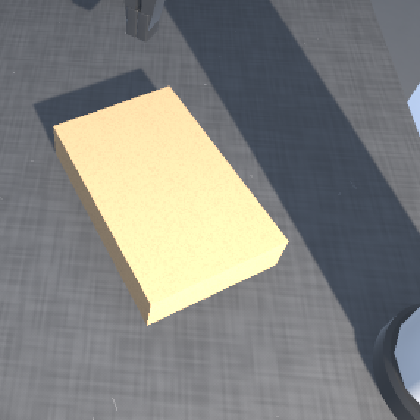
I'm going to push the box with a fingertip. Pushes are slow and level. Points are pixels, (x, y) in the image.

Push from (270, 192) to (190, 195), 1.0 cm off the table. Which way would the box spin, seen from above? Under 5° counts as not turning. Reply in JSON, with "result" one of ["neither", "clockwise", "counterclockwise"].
{"result": "neither"}
